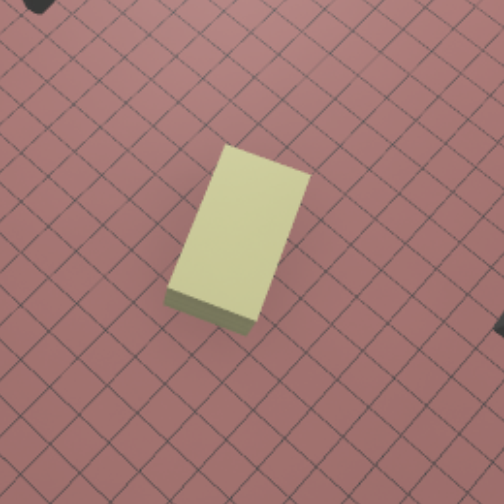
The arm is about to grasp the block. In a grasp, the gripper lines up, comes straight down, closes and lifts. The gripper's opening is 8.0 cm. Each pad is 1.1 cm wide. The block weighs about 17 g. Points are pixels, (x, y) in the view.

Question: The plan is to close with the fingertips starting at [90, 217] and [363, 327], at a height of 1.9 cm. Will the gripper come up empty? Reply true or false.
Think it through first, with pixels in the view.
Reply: Way in: clear.
Between the pads: nothing. They close 0.3 cm short of it.
Answer: true
